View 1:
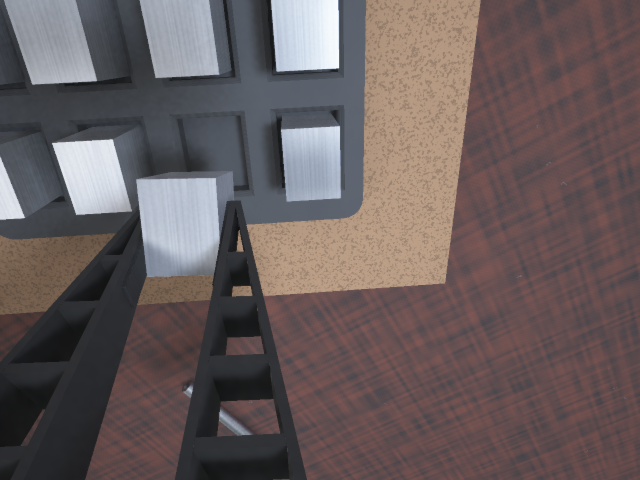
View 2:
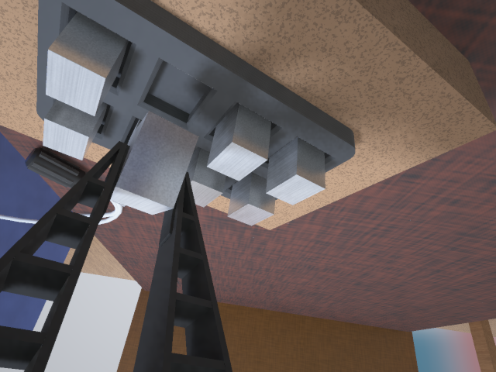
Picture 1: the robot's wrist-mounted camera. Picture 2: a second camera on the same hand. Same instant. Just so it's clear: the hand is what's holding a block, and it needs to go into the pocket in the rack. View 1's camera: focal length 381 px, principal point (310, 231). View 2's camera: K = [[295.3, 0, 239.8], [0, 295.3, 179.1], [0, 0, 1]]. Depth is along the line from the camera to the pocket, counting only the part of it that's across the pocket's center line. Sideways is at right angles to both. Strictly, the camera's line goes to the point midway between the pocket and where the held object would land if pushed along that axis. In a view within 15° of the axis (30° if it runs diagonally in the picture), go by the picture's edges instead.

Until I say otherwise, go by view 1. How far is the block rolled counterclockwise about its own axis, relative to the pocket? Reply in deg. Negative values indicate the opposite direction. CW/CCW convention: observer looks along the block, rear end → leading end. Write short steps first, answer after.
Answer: Across its leading end, its midline runs from (202, 171) to (207, 247)
Matched to the pocket, that would run from (200, 171) to (209, 247)
So it's rolled about 3° clockwise
=> -3
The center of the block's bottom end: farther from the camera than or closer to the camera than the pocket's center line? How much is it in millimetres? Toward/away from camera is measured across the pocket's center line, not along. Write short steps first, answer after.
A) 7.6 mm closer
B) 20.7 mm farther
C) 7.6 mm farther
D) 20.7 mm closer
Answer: View 1: leading end at (204, 210), pocket at (213, 157)
View 2: leading end at (163, 135), pocket at (175, 98)
Let g be the gap along the axis, d the offset away from view 1's camera, and s the offset to the right in view 1
s ≈ 6.6 mm
In view 1 it looks 16.1 mm out along the axis: 0.31 g + 0.95 d - 0.07 s = 16.1
In view 2 it looks 14.8 mm out along the axis: 0.72 g - 0.49 d - 0.48 s = 14.8
Solving: g = 30.1 mm, d = 7.6 mm
=> C
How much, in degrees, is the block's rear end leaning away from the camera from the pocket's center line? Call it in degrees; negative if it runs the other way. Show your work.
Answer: Leading end at (204, 210)
20 mm back along its center line: (189, 222)
If it were straight, that would be at (191, 237)
The difference has a component of 11.6 px closer to the camera
At about 3.17 px/mm, that's 11.6 / 3.17 = 3.7 mm
Its rear end leans asin(3.7 / 20) = 11° that way, so its leading end points farther from the camera
=> -11
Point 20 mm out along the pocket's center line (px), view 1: (203, 172)
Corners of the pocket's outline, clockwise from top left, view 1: (175, 119), (239, 116), (248, 191), (190, 195)
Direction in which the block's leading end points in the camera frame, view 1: [-0.05, -0.22, 0.98]
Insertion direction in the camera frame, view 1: [-0.05, -0.43, 0.90]
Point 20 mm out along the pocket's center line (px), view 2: (163, 129)
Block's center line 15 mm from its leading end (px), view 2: (150, 168)
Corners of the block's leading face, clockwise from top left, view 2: (148, 110), (198, 136), (175, 153), (132, 133)
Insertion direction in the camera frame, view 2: [0.13, -0.84, 0.53]
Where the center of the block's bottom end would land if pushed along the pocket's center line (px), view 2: (181, 83)
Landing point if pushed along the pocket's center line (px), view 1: (219, 182)
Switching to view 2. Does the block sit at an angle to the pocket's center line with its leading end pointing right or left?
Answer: Right
